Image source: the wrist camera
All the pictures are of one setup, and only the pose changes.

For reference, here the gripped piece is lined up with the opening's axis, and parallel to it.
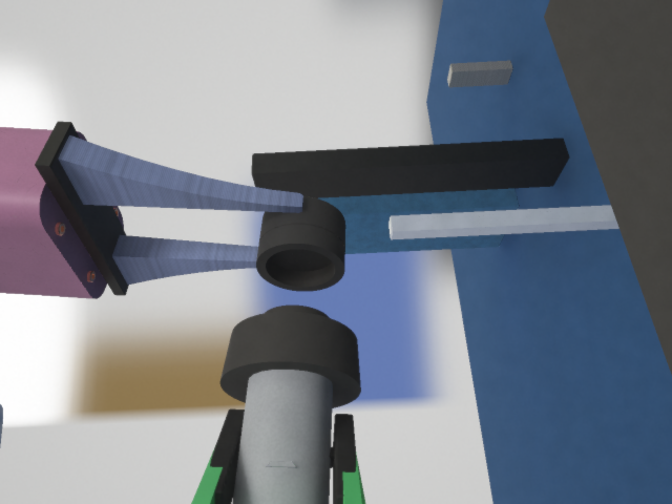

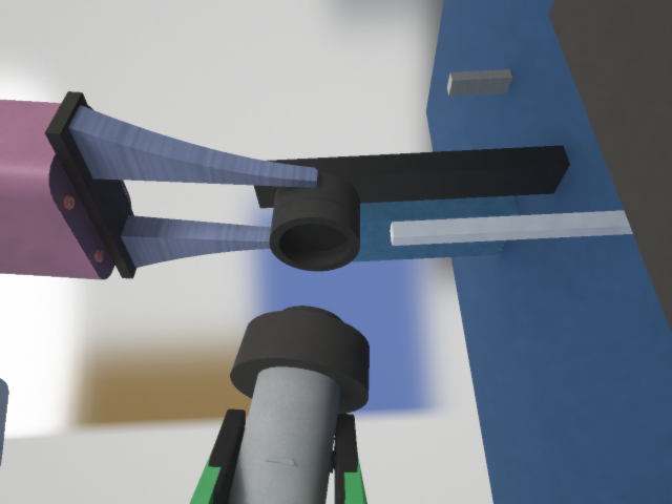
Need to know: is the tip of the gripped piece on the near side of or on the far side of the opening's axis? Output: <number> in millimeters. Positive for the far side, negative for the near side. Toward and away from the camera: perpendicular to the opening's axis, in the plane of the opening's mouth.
+11.5
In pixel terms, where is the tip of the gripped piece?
(311, 323)
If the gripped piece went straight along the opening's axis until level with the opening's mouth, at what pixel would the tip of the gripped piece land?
(314, 262)

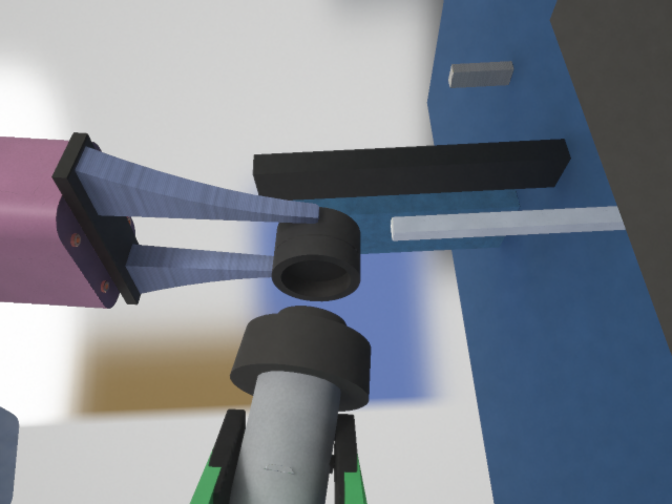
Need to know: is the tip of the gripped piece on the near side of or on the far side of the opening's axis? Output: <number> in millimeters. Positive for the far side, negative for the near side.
-3.2
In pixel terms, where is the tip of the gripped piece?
(312, 321)
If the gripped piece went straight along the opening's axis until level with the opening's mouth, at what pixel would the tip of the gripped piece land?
(314, 275)

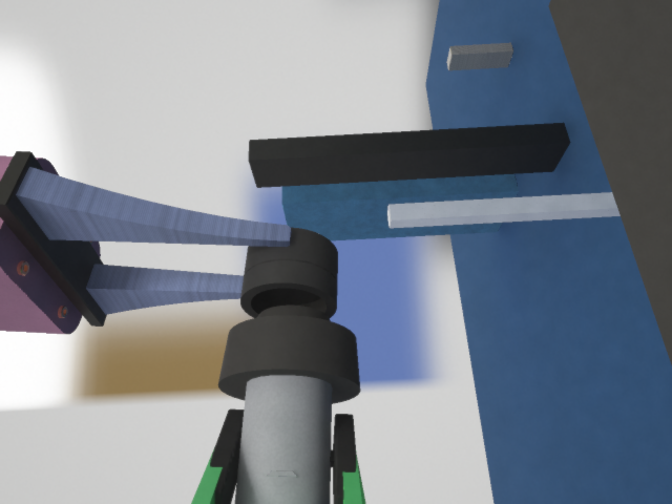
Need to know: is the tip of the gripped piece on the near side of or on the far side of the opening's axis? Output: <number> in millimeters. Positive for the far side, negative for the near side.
+2.3
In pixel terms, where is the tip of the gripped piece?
(294, 319)
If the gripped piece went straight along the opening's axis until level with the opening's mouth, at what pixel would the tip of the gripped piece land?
(294, 309)

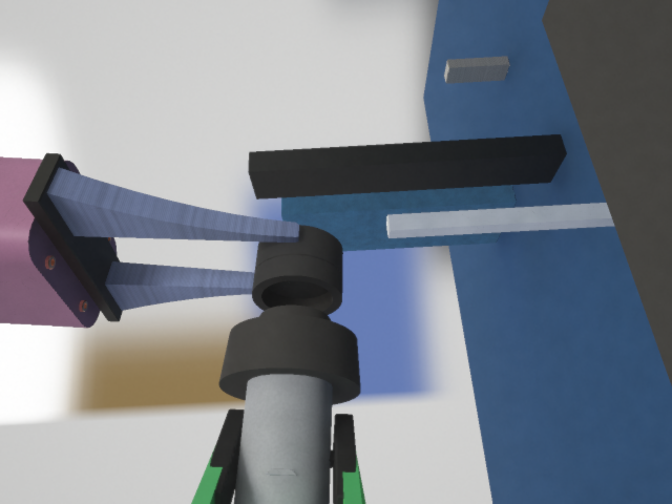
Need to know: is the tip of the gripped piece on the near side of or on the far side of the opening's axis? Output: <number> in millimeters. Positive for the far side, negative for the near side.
-6.4
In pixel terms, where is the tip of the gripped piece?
(295, 319)
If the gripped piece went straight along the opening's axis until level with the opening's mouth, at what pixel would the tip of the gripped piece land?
(297, 291)

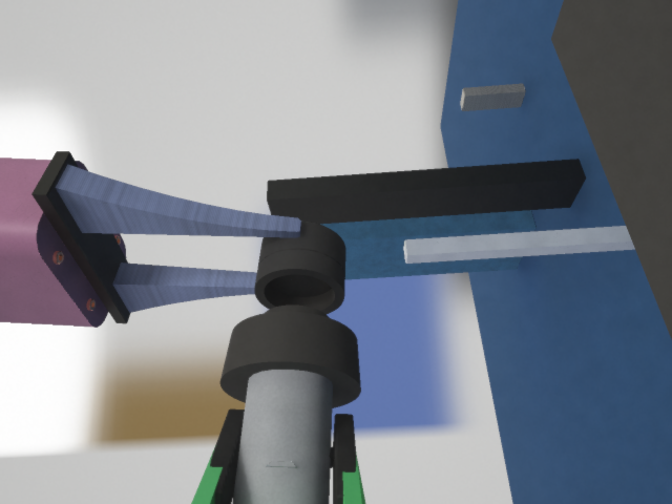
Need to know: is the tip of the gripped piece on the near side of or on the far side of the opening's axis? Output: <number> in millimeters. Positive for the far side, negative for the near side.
-2.3
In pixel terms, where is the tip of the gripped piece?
(296, 321)
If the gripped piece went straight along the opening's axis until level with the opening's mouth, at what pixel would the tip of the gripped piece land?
(299, 291)

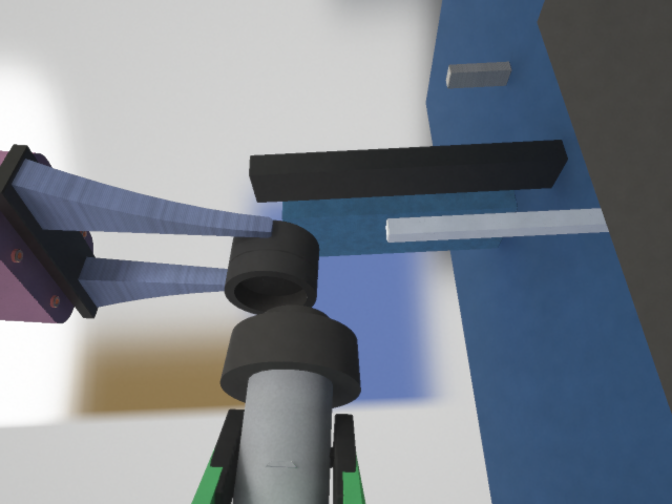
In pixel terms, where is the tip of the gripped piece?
(296, 321)
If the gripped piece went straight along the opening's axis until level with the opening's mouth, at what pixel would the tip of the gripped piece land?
(298, 297)

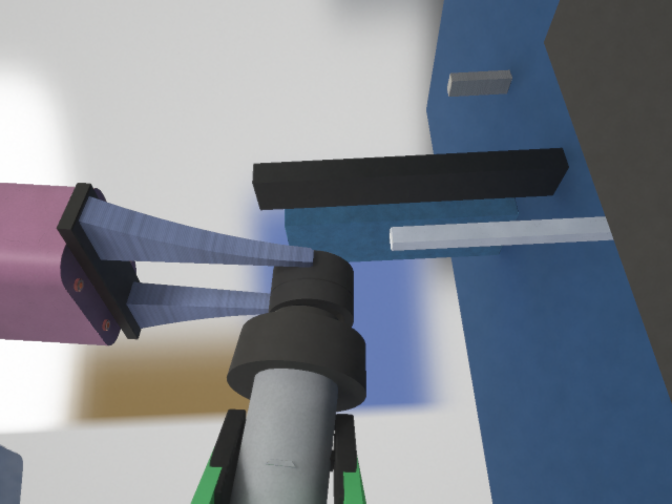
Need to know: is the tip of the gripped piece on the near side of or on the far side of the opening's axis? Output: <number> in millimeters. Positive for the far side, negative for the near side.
-16.9
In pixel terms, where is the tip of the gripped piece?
(306, 322)
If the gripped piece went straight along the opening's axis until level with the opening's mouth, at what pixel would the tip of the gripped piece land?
(307, 300)
